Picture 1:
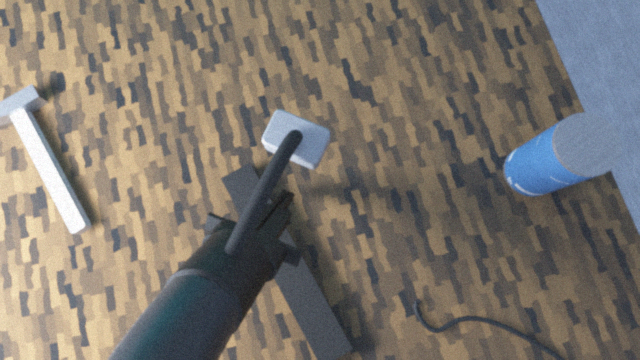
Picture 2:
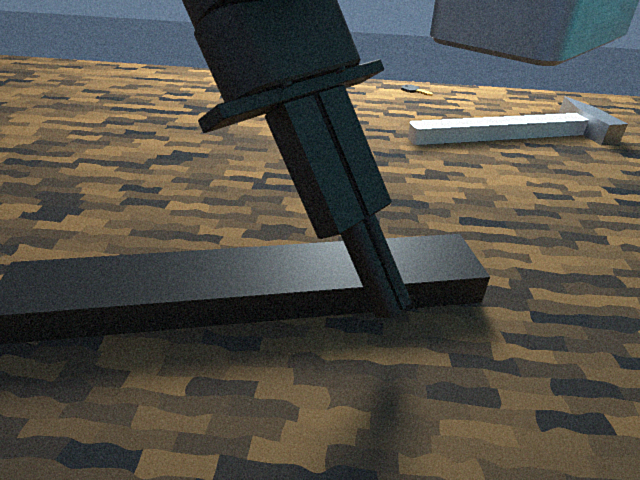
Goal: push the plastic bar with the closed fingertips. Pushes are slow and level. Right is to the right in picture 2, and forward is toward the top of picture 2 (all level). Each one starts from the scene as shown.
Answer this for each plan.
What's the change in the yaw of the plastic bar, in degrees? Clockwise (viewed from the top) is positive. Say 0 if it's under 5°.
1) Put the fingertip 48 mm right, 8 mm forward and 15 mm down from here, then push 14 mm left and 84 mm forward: -27
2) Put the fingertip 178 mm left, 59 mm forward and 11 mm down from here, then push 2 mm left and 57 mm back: -14
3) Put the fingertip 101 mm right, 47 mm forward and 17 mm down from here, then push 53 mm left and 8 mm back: 0
